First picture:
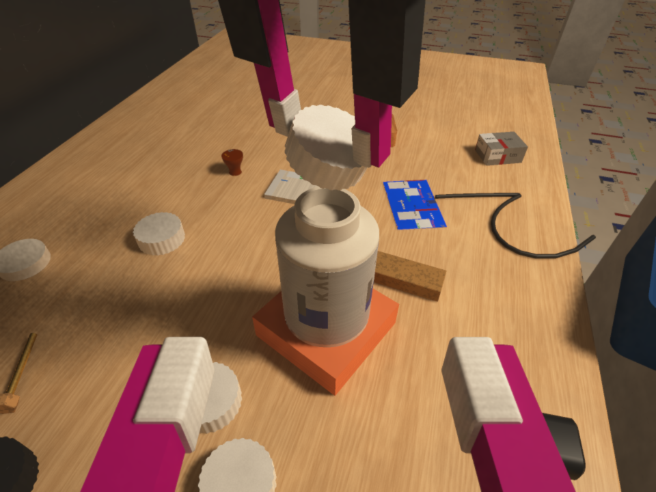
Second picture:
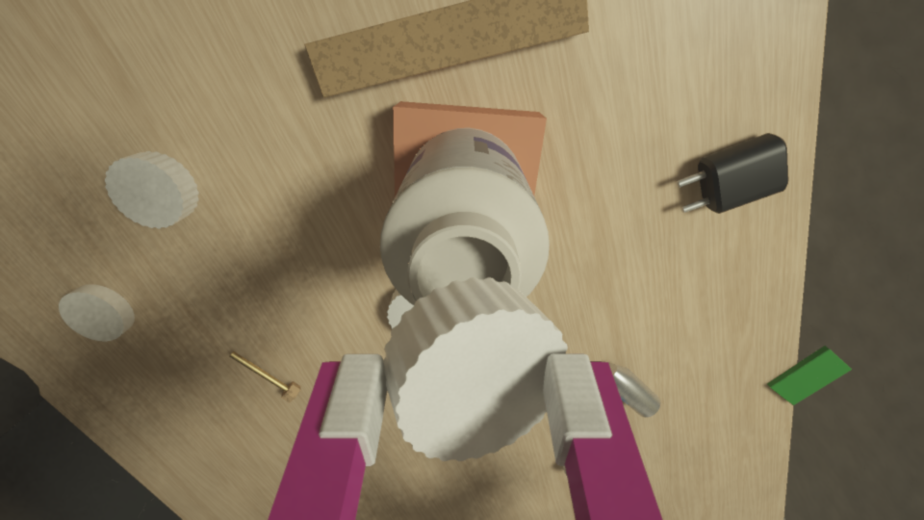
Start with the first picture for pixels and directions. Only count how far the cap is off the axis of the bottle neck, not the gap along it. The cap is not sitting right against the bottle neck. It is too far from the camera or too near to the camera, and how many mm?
Too near to the camera, by 2.4 mm.
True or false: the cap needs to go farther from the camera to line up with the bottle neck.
True
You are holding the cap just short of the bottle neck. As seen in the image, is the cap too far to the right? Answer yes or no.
No
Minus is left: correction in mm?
1.5 mm
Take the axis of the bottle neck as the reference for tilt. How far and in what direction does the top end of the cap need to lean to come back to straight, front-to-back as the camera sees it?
10.5° away from the camera
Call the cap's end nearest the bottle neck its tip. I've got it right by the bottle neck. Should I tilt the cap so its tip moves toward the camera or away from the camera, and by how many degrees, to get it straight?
Tip toward the camera, 10.5°
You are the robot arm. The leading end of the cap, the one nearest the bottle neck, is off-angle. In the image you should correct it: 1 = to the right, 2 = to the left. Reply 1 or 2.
1
